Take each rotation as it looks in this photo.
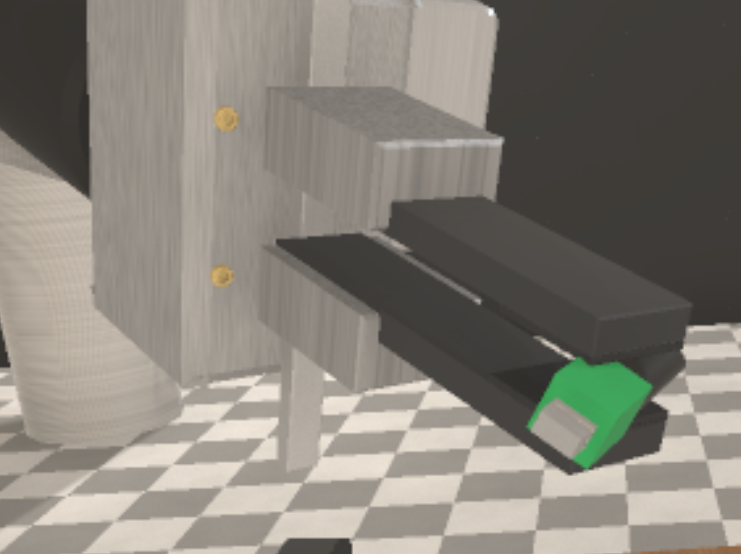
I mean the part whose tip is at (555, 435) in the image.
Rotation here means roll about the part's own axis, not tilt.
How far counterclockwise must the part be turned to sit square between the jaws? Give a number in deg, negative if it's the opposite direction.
18
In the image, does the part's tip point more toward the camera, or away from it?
toward
